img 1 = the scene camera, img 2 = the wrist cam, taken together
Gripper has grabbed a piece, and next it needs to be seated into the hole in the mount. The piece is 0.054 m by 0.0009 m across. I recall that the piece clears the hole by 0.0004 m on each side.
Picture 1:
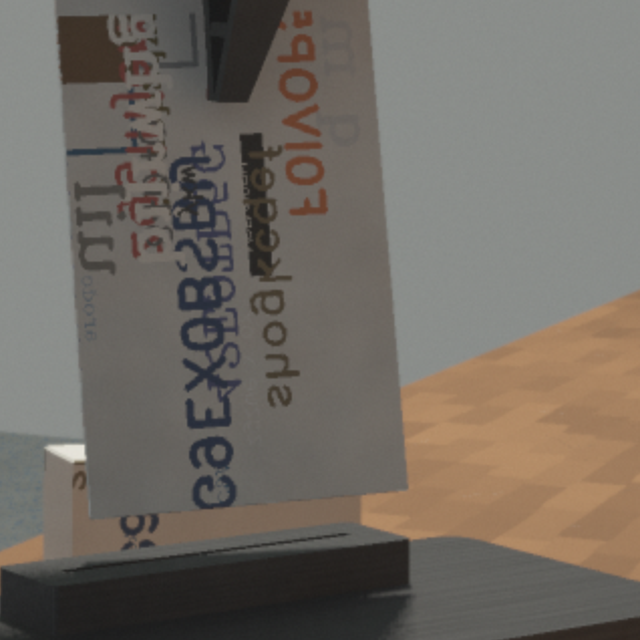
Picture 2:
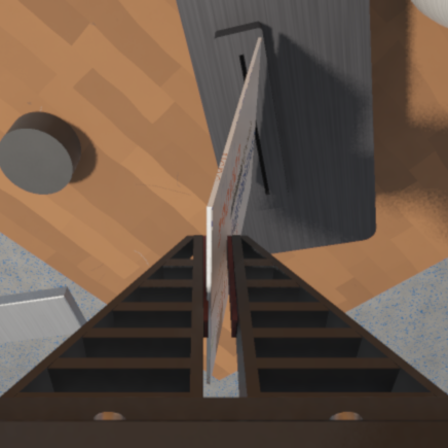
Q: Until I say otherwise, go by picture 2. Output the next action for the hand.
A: Swing the piece's rear end 8° to the right, pivoting on its leading end. Turn it 14° anticlockwise, as seen from its rear end. Move the piece 7.5 mm further from the camera. Then push it straight in.
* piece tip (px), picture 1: (252, 504)
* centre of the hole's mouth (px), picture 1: (211, 551)
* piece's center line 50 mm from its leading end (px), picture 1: (228, 185)
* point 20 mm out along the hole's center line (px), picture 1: (212, 422)
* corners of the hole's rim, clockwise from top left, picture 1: (64, 569), (341, 533), (348, 535), (70, 571)
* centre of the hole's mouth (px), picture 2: (255, 131)
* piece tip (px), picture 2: (254, 120)
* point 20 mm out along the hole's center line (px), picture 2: (257, 159)
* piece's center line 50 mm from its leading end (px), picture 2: (233, 208)
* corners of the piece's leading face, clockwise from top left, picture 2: (258, 41), (261, 42), (251, 184), (248, 183)
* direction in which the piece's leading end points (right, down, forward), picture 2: [0.19, -0.65, 0.74]
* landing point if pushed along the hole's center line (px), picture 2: (253, 111)
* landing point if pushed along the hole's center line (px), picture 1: (251, 547)
